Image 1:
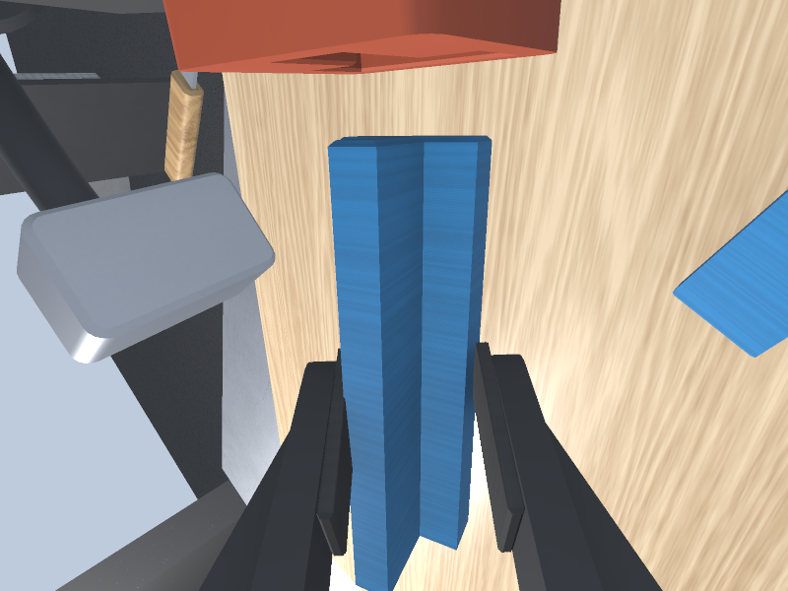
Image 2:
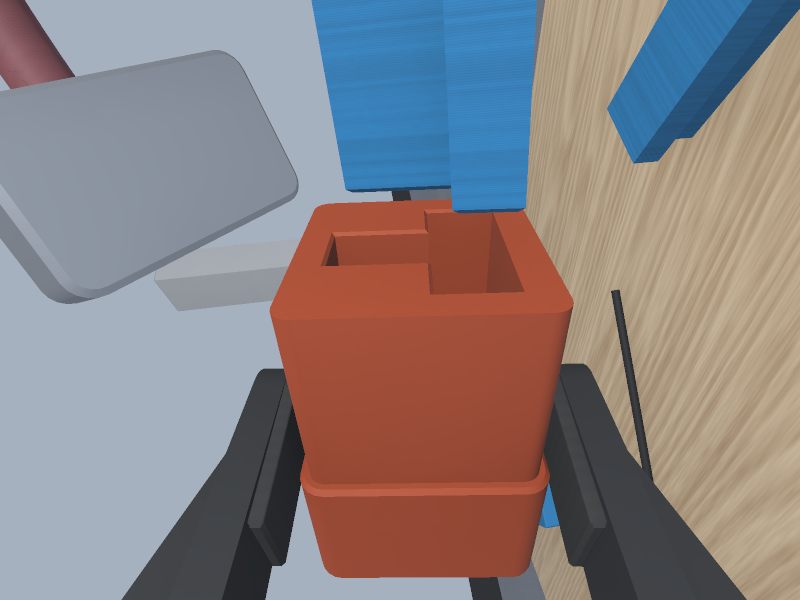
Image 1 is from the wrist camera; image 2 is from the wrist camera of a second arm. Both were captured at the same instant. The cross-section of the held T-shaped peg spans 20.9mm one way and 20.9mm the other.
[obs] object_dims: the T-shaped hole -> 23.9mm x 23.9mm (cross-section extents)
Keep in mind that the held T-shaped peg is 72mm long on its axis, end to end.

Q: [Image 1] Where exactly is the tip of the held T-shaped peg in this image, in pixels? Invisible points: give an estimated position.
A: (392, 137)
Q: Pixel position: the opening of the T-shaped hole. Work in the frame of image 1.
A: (378, 61)
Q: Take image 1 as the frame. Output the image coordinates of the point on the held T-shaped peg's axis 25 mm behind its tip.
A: (394, 314)
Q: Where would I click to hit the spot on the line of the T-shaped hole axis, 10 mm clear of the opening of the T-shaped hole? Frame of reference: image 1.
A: (383, 150)
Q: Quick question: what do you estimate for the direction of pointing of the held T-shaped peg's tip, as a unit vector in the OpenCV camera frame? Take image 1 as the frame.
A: [-0.01, -0.93, -0.36]
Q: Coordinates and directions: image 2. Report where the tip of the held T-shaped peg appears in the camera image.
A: (433, 182)
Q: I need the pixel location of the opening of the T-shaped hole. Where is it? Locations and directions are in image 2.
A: (417, 245)
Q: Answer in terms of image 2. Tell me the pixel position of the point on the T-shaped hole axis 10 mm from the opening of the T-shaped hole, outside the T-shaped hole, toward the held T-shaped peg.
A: (415, 172)
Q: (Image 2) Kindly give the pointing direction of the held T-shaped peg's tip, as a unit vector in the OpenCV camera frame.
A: [0.11, 0.83, 0.55]
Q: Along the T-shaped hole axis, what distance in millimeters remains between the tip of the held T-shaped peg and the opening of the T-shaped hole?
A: 9 mm
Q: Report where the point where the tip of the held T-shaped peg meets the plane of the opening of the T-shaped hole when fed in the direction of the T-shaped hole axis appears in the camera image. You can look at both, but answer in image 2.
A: (433, 245)
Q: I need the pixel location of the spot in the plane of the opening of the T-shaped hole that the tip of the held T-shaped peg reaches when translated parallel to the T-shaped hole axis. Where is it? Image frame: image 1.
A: (388, 62)
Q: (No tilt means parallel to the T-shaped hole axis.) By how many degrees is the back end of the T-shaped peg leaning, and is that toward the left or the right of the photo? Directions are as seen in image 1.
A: 2°, toward the left.
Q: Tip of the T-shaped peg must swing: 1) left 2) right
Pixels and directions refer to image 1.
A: 1
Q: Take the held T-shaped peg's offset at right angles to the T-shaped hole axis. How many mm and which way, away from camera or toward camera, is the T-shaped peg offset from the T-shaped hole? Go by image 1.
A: 2 mm away from the camera.
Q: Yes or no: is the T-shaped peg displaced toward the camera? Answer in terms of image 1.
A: No
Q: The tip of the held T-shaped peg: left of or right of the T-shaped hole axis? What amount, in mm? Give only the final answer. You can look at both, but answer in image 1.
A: 1 mm right
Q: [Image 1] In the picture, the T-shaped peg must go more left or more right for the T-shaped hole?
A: More left
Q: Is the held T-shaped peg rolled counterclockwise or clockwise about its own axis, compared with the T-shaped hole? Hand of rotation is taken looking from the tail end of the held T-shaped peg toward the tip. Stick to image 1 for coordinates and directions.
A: clockwise
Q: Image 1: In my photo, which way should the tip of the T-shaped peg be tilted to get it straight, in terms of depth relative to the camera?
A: Toward the camera
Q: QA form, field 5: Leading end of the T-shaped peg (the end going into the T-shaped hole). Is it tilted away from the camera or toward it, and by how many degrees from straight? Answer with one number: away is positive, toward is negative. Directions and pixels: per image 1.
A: 3°
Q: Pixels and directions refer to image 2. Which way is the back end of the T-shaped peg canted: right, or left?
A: It's canted left.
